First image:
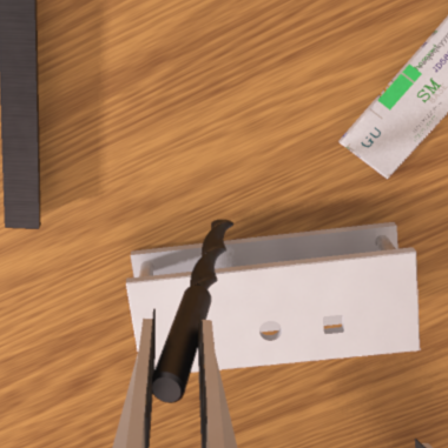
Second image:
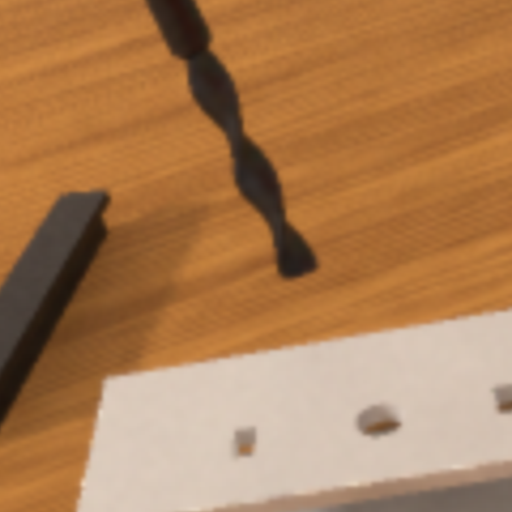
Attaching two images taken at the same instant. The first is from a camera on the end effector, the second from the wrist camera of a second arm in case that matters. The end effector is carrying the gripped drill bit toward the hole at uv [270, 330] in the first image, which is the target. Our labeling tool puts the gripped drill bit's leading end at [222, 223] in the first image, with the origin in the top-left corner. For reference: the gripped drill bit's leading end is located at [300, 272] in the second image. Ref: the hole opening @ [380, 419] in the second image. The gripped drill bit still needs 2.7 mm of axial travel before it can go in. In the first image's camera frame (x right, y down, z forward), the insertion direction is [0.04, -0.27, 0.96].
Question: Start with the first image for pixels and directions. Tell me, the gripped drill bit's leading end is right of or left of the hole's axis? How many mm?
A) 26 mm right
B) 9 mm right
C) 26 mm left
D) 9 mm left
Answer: D

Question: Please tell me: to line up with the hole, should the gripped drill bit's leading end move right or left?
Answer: Right

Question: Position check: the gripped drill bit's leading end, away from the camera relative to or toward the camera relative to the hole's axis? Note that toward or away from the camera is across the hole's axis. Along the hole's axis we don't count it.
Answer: Toward

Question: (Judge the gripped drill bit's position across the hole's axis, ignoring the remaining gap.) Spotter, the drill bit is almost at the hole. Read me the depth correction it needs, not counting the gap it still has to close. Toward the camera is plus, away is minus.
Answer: -44 mm

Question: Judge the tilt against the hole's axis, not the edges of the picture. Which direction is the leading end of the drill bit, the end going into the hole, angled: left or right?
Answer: right
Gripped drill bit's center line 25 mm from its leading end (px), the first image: [210, 258]
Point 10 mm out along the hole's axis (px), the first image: [274, 347]
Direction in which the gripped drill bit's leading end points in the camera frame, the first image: [0.23, -0.28, 0.93]
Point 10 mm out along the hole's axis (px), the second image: [369, 368]
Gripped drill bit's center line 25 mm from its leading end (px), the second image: [246, 159]
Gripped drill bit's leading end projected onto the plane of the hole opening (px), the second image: [303, 284]
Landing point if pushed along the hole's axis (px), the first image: [221, 220]
